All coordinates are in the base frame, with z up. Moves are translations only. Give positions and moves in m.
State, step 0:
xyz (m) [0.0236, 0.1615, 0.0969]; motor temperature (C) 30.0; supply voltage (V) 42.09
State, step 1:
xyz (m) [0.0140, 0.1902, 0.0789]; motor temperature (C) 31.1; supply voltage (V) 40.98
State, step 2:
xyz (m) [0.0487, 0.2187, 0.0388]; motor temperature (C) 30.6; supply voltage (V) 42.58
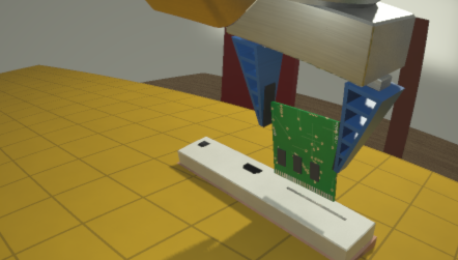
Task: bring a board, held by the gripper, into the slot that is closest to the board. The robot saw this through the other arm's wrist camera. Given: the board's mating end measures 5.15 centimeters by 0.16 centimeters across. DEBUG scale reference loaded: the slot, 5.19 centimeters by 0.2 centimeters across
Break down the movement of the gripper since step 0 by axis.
[0.0251, 0.0572, -0.0581]
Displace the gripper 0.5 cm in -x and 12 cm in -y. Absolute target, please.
[0.0437, 0.0987, 0.0388]
